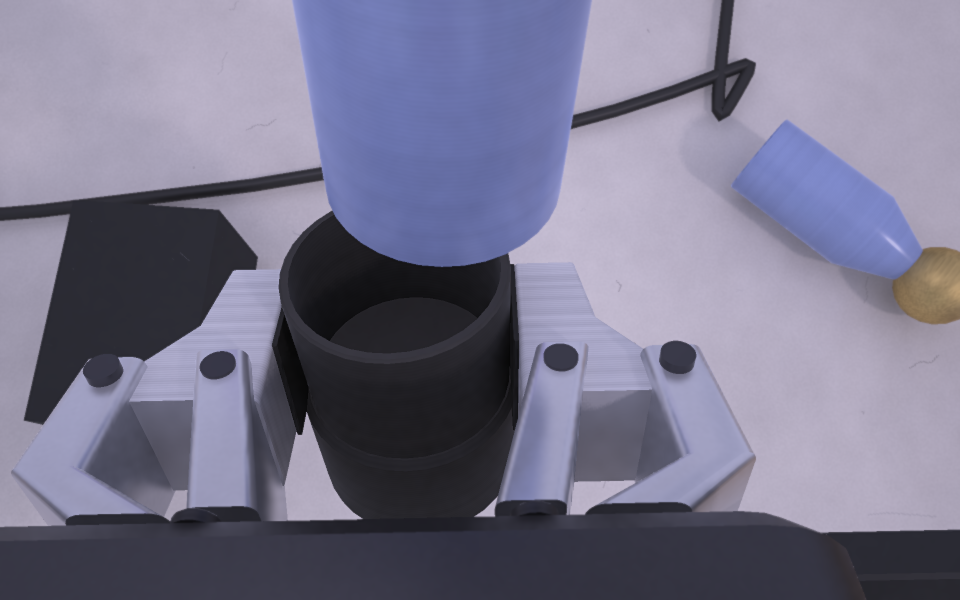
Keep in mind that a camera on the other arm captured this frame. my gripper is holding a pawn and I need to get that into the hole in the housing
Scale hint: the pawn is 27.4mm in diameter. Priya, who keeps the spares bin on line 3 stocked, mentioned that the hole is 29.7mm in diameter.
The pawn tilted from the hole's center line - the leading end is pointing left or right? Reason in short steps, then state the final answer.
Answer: Leading end at (443, 177)
20 mm back along its center line: (443, 29)
If it were straight, that would be at (432, 20)
The difference has a component of 9.2 px right
At about 10.28 px/mm, that's 9.2 / 10.28 = 0.9 mm
Its tail end leans asin(0.9 / 20) = 3° that way, so its leading end points left
Final answer: Left

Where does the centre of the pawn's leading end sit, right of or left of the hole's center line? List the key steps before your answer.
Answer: Leading end at (443, 177), hole at (394, 268)
Gap along the axis ≈ 19.7 mm
Pushed straight in, it lands at (452, 289)
Its miss has a component of 54.3 px right
Scale that way ≈ 7.27 px/mm
Offset = 54.3 / 7.27 = 7.5 mm
Final answer: Right

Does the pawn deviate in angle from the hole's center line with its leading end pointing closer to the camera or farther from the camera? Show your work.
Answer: If it were straight, the pawn would be seen about 50° from end-on
It's seen about 45° from end-on
Its tail end leans 50 - 45 = 5° closer to the camera, so its leading end points farther from the camera
Final answer: Farther

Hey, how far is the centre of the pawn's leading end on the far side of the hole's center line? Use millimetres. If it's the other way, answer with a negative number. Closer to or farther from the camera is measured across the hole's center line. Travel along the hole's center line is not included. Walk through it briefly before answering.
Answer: Leading end at (443, 177), hole at (394, 268)
Gap along the axis ≈ 19.7 mm
Pushed straight in, it lands at (452, 289)
Its miss has a component of 27.5 px closer to the camera
Scale that way ≈ 5.35 px/mm
Offset = 27.5 / 5.35 = 5.1 mm
Final answer: -5.1
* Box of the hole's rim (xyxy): [287, 196, 500, 352]
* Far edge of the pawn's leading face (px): (433, 103)
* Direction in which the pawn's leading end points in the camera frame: [-0.03, 0.59, 0.81]
